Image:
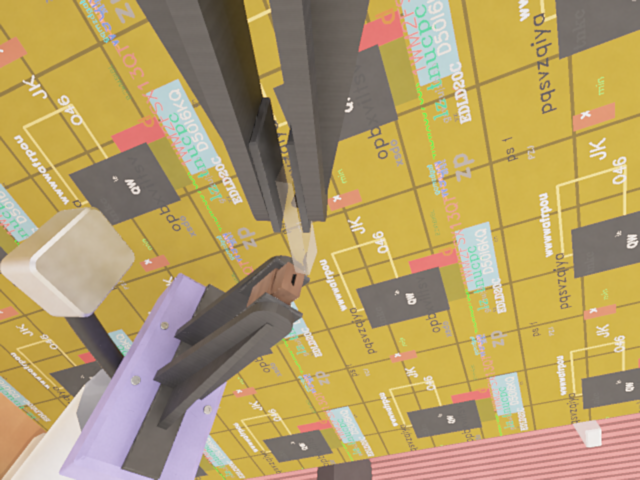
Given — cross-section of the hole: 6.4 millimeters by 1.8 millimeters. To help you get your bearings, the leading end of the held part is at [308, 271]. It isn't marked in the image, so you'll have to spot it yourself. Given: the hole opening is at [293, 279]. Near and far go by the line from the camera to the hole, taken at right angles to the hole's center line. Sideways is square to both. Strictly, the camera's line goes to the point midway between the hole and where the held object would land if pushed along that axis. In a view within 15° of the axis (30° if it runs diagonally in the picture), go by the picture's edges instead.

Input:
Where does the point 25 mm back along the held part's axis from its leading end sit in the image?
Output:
[300, 231]
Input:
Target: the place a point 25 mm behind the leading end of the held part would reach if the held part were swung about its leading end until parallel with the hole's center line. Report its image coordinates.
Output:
[351, 237]
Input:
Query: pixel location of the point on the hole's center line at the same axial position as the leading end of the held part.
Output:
[305, 269]
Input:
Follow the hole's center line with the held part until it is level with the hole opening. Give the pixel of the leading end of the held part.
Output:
[296, 280]
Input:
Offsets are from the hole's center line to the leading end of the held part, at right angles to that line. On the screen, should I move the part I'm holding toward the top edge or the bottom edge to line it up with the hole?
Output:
top
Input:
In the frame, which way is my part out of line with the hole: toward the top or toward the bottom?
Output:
bottom
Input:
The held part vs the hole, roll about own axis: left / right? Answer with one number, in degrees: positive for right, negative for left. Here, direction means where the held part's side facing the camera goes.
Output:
-4
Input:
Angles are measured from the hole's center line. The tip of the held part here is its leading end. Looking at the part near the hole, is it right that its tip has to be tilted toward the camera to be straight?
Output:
Yes
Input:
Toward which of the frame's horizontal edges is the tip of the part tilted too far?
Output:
Toward the bottom edge
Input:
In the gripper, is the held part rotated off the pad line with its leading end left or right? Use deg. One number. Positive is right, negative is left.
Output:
0
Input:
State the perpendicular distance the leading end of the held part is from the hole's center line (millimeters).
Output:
1.2
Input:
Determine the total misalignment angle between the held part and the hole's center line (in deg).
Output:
42
